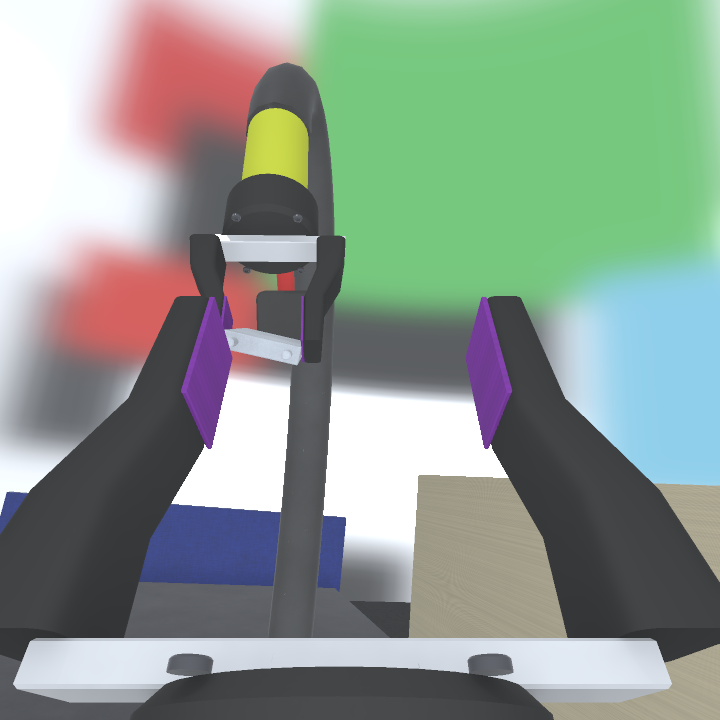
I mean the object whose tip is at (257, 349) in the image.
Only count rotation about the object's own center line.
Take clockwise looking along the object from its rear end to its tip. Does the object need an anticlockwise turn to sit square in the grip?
No
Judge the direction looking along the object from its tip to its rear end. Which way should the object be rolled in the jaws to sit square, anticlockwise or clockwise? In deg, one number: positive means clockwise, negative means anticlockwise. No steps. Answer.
-13.3
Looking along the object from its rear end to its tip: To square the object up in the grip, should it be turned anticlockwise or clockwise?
Clockwise
